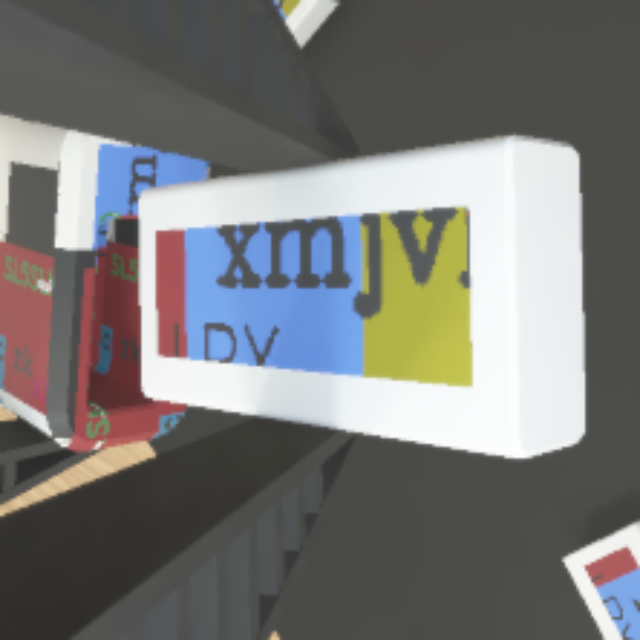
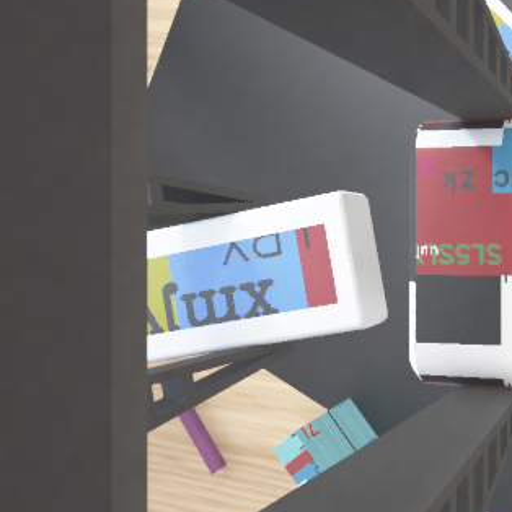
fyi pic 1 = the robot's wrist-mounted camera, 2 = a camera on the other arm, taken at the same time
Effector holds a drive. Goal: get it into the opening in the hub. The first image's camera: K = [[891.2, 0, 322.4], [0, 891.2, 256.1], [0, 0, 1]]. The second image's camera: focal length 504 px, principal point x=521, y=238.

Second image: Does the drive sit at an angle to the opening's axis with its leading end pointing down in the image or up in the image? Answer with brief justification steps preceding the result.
Leading end at x=366, y=257
50 mm back along its center line: x=187, y=290
If it were straight, that would be at x=184, y=256
The difference has a component of 34.4 px down in the image
At about 3.89 px/mm, that's 34.4 / 3.89 = 8.8 mm
Its rear end leans asin(8.8 / 50) = 10° that way, so its leading end points up in the image
Answer: Up
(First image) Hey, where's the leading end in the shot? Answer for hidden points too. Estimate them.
x=175, y=292
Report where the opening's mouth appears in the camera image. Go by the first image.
x=133, y=315
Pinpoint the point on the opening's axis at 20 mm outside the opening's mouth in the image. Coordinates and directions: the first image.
x=201, y=340
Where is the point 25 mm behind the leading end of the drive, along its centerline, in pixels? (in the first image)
x=279, y=292
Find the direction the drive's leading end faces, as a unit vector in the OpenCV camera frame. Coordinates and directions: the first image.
[-0.69, 0.02, 0.72]
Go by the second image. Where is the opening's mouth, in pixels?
x=427, y=229
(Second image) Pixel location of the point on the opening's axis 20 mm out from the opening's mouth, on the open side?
x=349, y=229
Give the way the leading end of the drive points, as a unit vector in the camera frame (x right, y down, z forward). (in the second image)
[0.97, -0.18, -0.18]
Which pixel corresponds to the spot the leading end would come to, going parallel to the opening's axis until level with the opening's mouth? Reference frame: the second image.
x=425, y=258
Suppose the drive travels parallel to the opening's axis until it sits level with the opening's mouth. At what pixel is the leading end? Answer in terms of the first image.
x=126, y=276
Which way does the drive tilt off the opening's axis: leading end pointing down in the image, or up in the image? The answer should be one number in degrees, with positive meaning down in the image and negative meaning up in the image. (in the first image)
10
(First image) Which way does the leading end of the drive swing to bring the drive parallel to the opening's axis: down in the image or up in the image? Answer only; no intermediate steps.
Up
